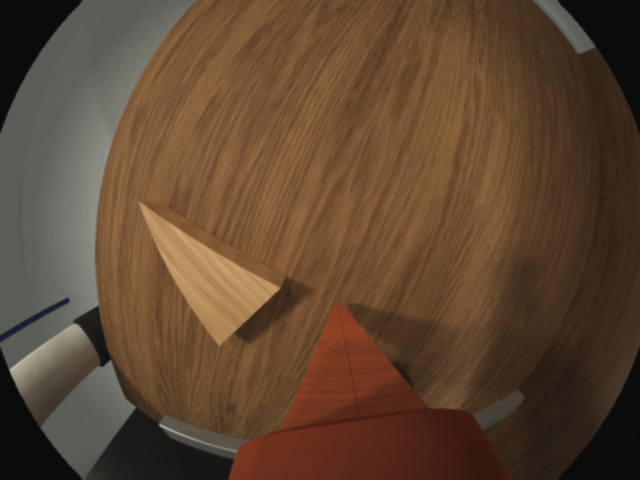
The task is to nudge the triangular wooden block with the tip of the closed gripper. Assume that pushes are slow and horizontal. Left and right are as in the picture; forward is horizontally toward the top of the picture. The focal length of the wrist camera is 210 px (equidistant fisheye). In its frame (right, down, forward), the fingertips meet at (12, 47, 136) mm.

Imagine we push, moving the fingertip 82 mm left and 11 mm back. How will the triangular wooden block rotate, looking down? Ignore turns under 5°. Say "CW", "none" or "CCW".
CW

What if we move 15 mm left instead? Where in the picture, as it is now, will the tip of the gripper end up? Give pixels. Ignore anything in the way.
(315, 310)

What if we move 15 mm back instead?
(336, 328)

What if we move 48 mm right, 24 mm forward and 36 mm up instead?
(433, 297)
